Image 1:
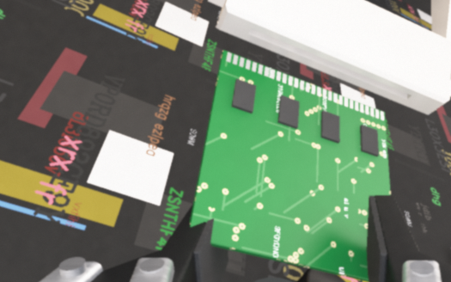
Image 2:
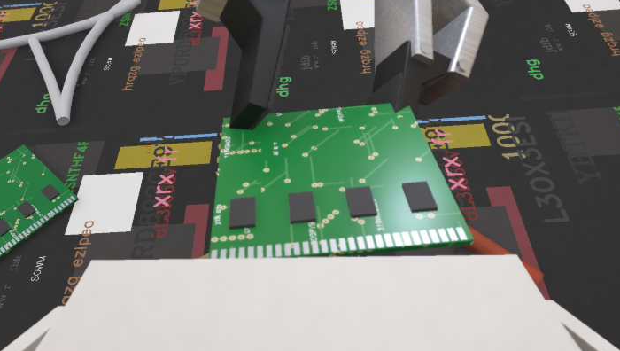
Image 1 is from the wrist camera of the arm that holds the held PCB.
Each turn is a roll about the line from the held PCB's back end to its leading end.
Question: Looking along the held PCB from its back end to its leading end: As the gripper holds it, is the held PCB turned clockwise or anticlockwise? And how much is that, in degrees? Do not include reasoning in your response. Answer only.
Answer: clockwise, 29 degrees
